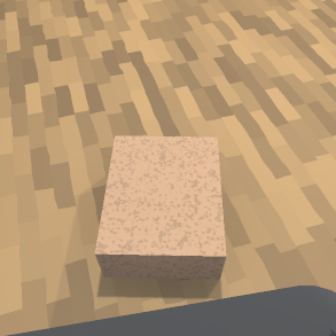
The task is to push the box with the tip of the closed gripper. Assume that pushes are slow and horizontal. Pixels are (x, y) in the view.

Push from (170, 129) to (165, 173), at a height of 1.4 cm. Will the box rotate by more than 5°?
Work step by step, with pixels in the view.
In the view, it goes mostly down.
The center of mass is at (164, 202).
The push's line passes through the center of mass.
Pushing down, through the center of mass, slides it with almost no turn.
Answer: No
